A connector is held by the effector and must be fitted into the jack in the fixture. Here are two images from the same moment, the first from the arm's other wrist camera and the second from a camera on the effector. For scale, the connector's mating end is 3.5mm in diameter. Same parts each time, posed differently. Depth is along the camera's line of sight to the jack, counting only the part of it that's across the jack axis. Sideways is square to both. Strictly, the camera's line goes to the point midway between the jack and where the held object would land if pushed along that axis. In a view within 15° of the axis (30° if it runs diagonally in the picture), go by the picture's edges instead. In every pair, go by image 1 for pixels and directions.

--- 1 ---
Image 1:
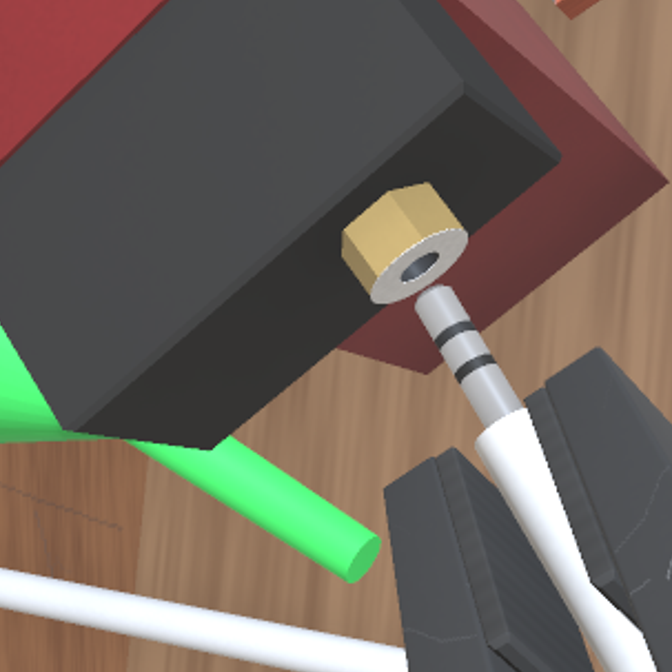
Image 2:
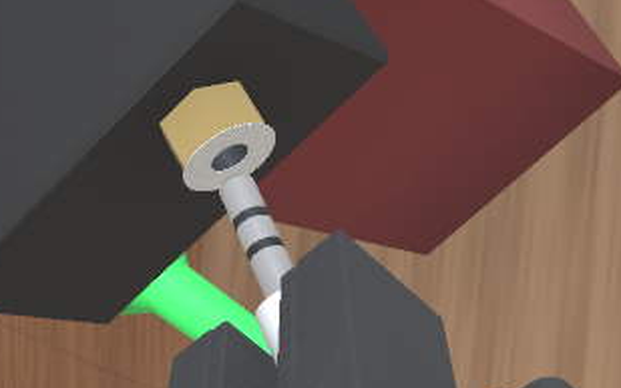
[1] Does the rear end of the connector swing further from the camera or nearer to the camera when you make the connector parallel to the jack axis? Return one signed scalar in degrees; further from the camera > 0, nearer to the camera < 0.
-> +4.0

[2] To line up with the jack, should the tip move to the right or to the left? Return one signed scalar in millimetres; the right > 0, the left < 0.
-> +0.6

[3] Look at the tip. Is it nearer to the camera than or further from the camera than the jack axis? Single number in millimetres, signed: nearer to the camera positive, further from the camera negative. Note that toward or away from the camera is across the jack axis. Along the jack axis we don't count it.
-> +0.9
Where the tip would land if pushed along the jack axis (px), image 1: (411,268)
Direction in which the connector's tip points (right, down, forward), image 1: [-0.38, -0.82, 0.43]

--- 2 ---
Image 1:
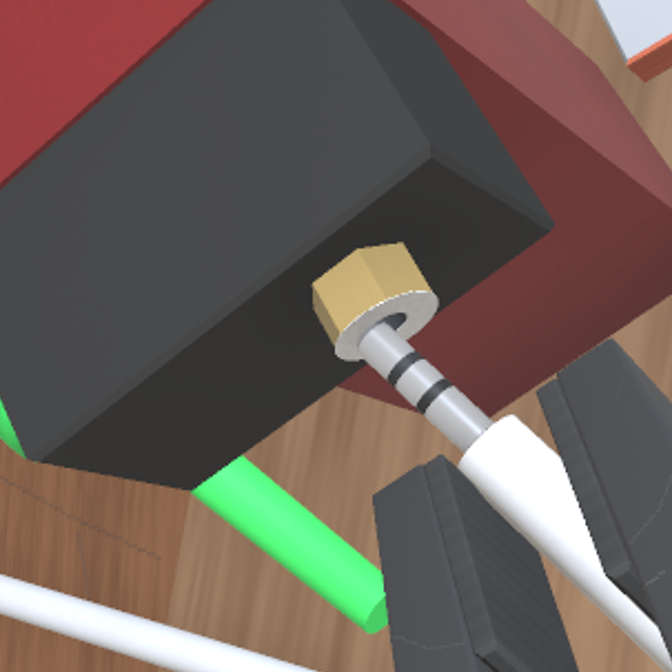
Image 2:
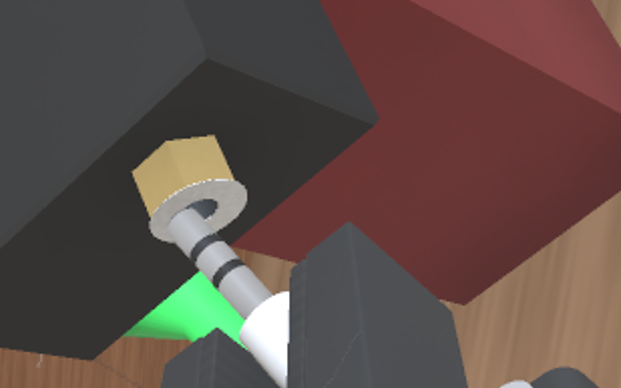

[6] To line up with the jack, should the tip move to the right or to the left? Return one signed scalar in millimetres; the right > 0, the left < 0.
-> +1.7

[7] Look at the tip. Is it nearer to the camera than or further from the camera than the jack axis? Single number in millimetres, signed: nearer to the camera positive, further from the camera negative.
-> +1.5
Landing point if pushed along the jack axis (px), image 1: (365,330)
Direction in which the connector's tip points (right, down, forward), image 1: [-0.62, -0.67, 0.41]

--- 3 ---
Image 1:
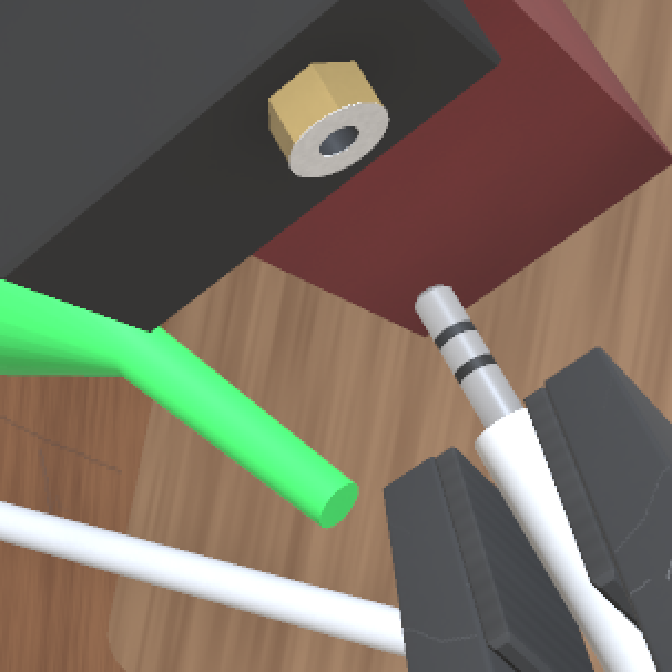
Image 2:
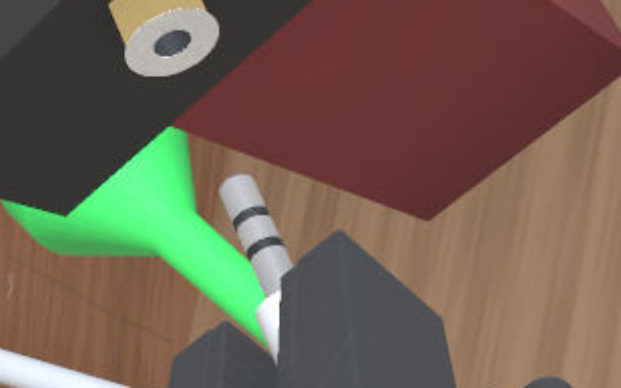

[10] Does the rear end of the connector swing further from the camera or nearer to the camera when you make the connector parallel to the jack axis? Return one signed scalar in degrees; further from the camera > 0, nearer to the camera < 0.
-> 0.0

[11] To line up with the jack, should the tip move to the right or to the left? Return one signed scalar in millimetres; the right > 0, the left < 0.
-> 0.0

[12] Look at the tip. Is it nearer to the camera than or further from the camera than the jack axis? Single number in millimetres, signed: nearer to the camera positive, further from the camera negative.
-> 0.0
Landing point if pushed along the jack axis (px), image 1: (338,140)
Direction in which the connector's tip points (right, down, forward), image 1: [-0.38, -0.82, 0.43]
